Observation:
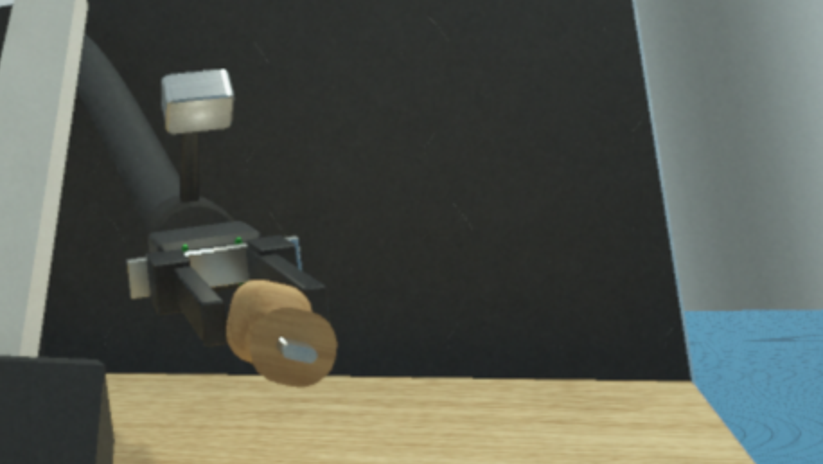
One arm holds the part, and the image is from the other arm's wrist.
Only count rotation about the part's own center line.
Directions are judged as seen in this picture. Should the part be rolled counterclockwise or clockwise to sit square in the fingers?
counterclockwise
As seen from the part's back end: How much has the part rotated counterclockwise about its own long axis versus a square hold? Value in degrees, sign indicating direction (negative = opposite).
20
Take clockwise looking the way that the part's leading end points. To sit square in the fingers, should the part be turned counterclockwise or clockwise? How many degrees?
20° clockwise
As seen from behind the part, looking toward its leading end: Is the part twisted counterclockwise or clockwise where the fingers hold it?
counterclockwise
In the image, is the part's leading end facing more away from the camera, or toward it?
toward
